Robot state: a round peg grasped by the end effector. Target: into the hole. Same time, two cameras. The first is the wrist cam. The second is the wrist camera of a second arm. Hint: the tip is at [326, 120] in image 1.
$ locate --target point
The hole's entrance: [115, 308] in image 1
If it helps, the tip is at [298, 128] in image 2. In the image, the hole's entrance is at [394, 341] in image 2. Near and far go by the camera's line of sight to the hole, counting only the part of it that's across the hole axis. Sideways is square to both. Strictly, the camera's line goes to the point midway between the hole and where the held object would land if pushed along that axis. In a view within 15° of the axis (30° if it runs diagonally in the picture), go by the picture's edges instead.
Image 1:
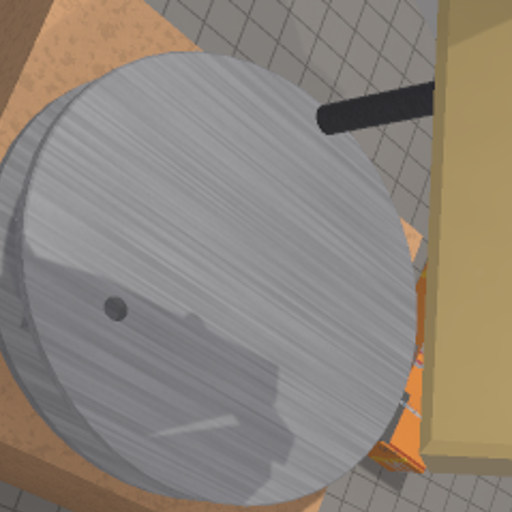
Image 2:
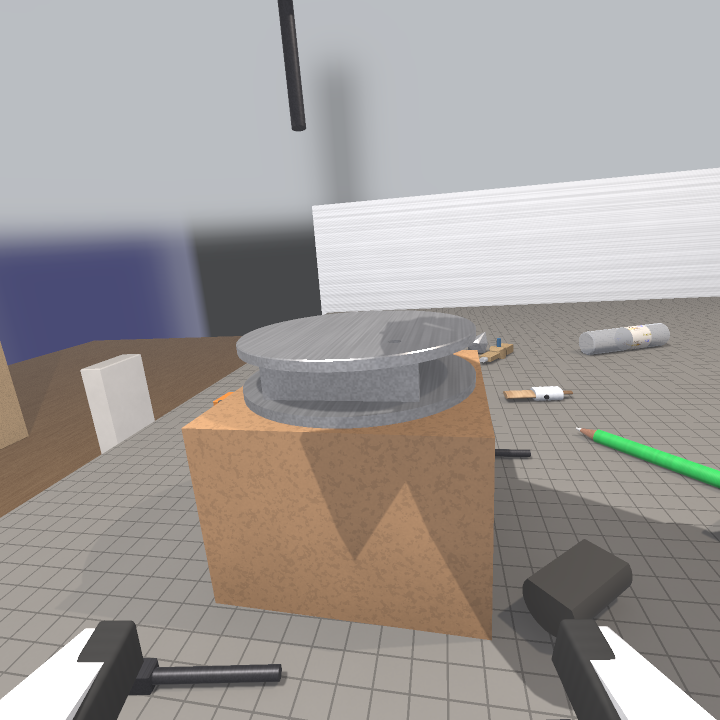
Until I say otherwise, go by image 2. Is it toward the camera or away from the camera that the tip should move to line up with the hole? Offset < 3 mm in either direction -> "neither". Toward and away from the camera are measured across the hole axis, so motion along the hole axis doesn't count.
neither
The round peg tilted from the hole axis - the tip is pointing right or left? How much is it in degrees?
1 deg right
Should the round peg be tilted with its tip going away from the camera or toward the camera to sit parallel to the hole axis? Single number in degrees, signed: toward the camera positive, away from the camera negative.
-8
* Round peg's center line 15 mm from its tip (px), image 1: [399, 105]
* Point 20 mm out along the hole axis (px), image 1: [165, 301]
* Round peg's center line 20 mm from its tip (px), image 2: [290, 52]
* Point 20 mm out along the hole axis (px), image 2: [391, 279]
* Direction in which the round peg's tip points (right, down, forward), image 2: [0.10, 0.99, 0.13]
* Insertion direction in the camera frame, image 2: [0.07, 0.96, 0.26]
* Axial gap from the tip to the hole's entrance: 64.4 mm
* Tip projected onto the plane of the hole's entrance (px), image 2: [320, 347]
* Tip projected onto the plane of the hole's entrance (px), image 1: [132, 180]
